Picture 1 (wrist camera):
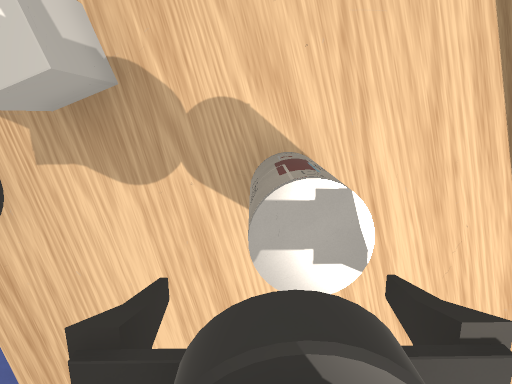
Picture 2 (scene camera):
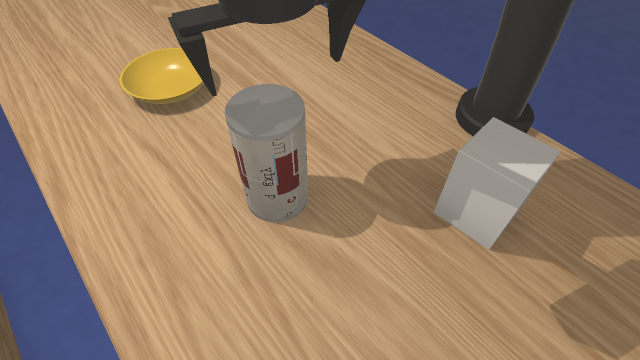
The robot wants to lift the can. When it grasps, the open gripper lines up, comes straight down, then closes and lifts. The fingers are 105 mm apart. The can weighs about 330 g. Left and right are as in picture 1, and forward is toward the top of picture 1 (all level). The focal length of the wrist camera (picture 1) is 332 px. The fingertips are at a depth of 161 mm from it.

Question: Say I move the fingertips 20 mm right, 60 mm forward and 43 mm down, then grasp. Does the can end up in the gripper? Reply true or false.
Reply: false
